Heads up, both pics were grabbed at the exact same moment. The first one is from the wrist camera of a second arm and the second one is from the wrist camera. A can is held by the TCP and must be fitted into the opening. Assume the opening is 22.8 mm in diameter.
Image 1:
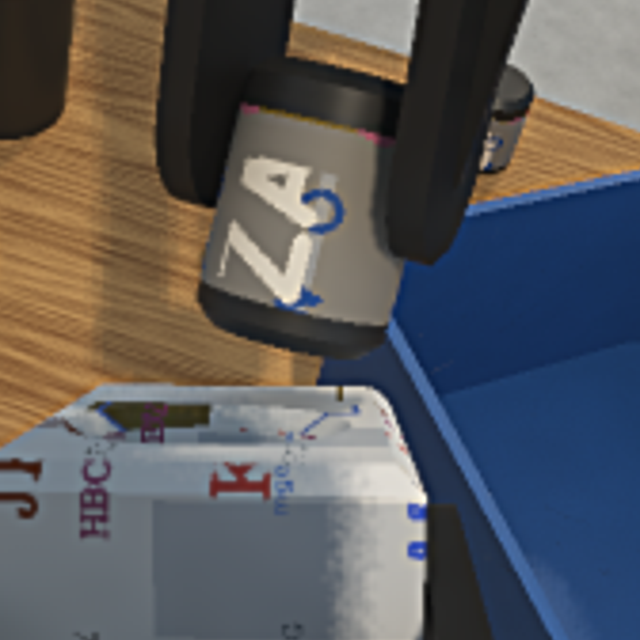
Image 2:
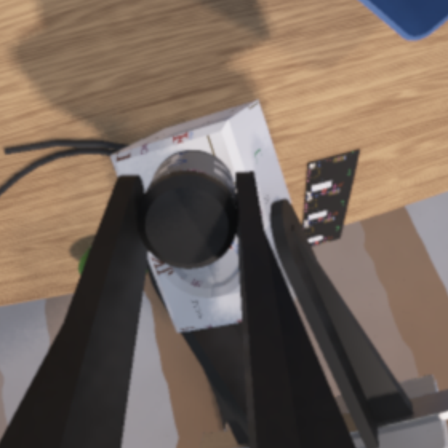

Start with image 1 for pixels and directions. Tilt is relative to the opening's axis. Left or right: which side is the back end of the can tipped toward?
Right
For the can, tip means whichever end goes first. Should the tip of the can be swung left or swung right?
It should be swung right.
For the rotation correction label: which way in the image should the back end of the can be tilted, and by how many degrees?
Left, 13°
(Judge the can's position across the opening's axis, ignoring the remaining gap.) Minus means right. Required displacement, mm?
7.9 mm
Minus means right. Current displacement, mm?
-7.9 mm
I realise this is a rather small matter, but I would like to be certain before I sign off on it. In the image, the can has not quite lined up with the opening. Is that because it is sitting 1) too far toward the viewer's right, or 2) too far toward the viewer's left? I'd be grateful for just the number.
1
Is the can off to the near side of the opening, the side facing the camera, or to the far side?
far
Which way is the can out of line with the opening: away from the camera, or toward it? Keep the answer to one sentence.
It is out of line away from the camera.
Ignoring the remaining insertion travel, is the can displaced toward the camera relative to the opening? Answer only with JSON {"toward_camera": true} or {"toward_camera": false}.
{"toward_camera": false}
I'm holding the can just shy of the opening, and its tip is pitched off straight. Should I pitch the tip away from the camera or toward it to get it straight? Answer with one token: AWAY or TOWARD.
TOWARD
